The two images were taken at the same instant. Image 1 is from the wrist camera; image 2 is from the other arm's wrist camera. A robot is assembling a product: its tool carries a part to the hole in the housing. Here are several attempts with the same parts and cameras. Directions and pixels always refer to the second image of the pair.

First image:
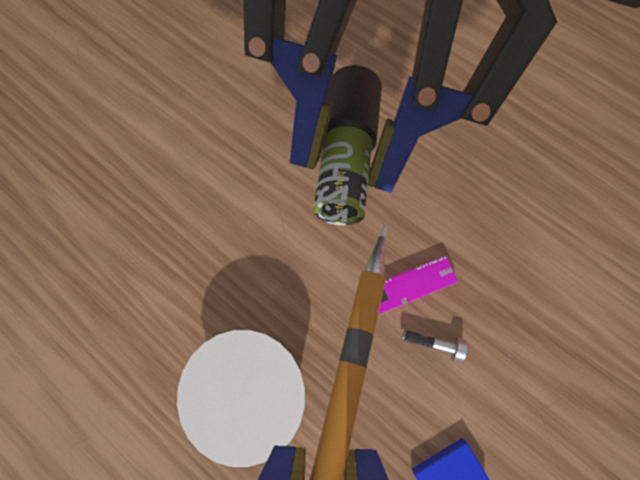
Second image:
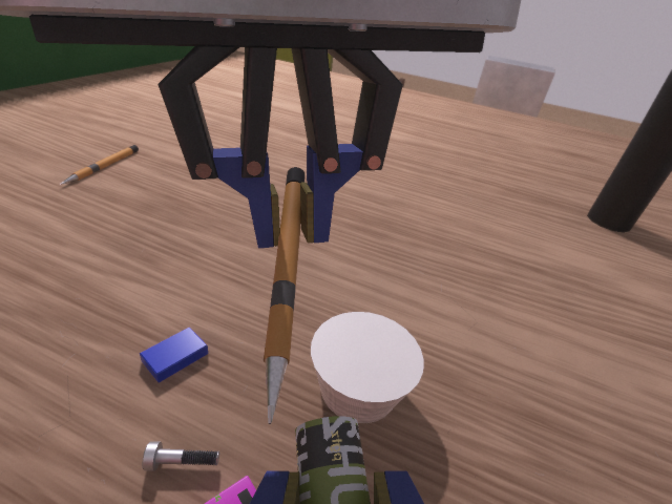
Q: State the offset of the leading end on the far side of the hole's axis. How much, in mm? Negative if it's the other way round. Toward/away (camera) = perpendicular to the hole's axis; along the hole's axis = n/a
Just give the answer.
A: -0.6
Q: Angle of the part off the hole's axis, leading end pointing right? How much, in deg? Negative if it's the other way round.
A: -8
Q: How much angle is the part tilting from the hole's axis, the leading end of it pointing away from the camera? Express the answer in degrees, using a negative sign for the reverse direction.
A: 0
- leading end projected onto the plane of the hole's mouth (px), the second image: (270, 432)

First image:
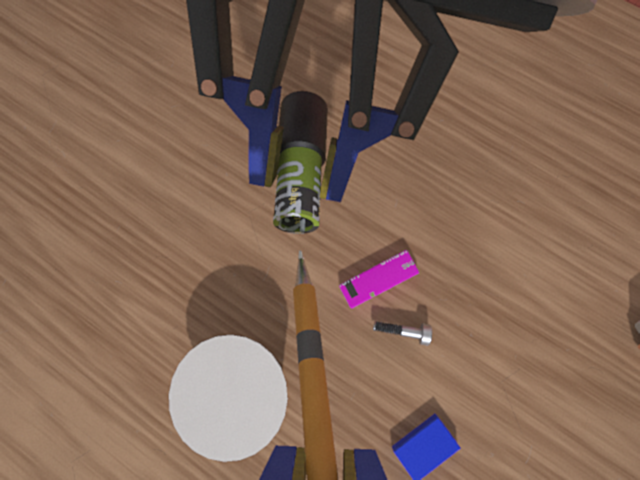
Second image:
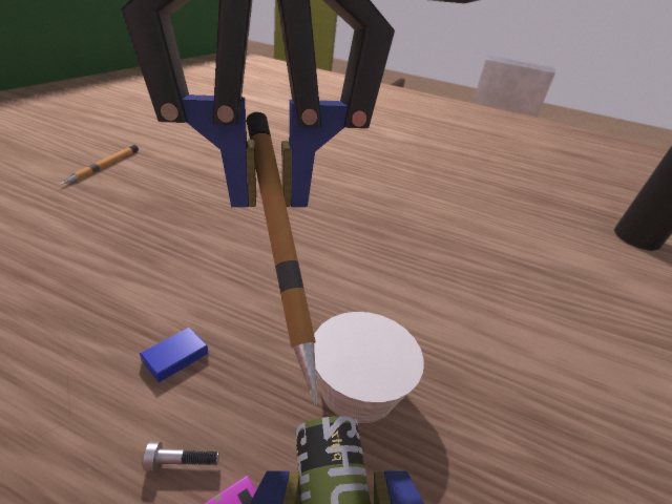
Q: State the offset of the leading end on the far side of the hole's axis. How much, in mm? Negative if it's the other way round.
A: 5.6
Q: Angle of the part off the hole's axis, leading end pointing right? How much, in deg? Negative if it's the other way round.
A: 6
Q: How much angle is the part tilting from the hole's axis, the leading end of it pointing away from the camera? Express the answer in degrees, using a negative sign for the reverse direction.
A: 19
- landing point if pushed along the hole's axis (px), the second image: (318, 433)
